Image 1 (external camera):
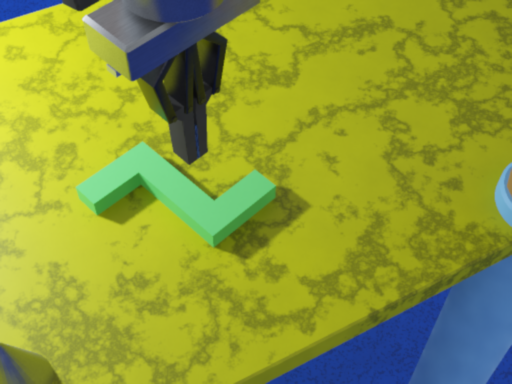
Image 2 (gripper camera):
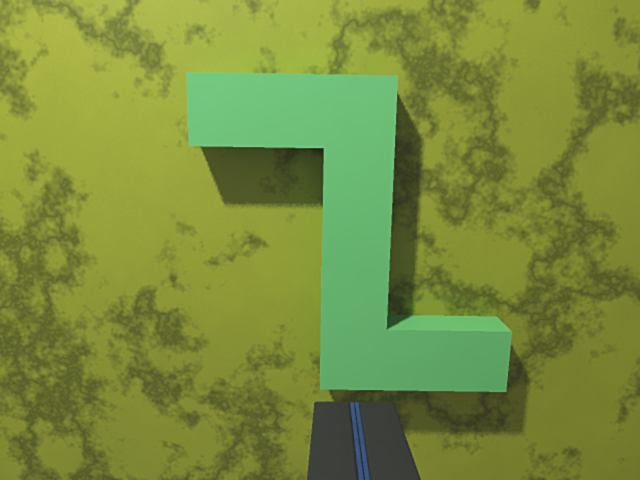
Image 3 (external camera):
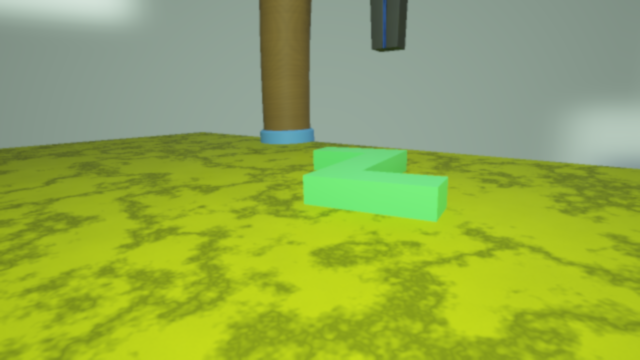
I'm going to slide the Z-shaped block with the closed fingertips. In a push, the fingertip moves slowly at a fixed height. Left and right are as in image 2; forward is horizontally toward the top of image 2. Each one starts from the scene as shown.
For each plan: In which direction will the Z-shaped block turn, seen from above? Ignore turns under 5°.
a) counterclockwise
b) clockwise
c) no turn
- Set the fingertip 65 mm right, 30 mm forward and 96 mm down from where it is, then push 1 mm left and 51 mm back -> b
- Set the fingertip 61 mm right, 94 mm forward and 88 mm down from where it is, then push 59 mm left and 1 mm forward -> a
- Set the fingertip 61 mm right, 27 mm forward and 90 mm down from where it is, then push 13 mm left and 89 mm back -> b
